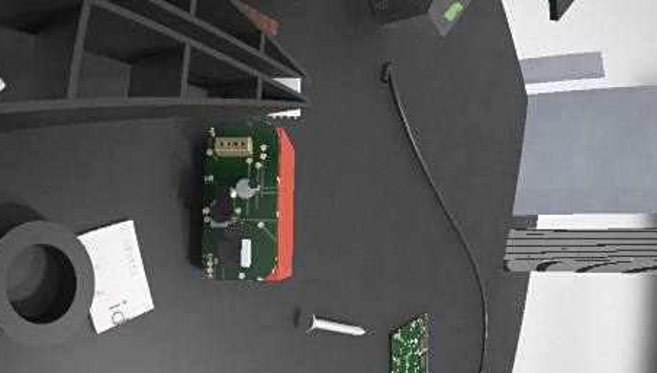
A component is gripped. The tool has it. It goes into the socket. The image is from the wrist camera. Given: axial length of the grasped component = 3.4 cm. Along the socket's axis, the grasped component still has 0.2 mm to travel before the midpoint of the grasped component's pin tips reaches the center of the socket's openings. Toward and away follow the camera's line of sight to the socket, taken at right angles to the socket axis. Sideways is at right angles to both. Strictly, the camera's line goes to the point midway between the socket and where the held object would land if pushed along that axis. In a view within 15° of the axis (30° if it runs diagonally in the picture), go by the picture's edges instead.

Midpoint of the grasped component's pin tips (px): [284, 117]
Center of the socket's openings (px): [231, 143]
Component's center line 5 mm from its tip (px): [284, 113]
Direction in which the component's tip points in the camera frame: [-0.08, 0.02, 1.00]
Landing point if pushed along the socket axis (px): [284, 117]
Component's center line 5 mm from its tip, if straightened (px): [284, 113]
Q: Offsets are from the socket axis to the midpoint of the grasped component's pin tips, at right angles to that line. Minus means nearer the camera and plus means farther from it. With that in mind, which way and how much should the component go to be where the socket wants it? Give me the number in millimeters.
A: -2 mm
